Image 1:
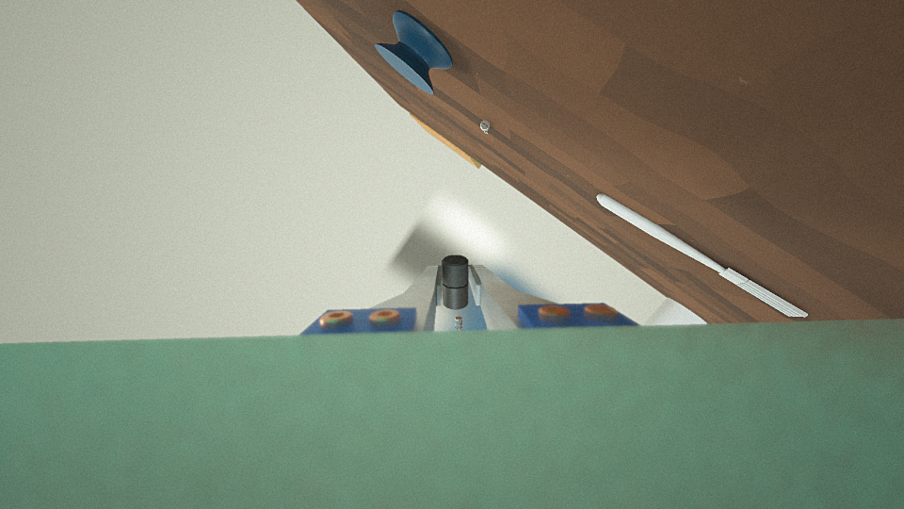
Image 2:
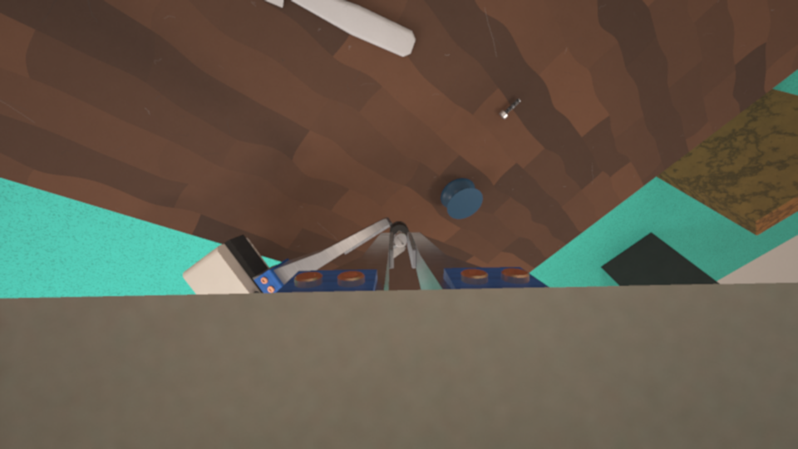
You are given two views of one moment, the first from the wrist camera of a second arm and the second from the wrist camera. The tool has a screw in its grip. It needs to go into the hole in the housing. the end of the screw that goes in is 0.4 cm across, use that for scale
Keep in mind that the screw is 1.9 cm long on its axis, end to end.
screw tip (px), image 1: (458, 318)
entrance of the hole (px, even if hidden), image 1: (455, 303)
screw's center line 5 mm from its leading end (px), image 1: (458, 326)
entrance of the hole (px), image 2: (399, 234)
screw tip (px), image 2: (399, 233)
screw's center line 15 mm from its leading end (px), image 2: (400, 239)
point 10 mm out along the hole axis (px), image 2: (400, 236)
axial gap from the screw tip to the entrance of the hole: 9.2 mm
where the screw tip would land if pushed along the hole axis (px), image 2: (399, 231)
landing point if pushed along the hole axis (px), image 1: (458, 302)
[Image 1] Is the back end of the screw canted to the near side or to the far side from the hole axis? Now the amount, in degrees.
near side, 1.7°
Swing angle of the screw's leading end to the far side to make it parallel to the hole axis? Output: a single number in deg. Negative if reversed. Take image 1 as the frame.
-1.7
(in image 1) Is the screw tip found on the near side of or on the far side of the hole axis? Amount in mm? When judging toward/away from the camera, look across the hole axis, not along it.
far side, 0.7 mm
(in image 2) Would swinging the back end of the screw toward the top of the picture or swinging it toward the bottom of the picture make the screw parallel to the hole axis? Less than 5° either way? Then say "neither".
neither
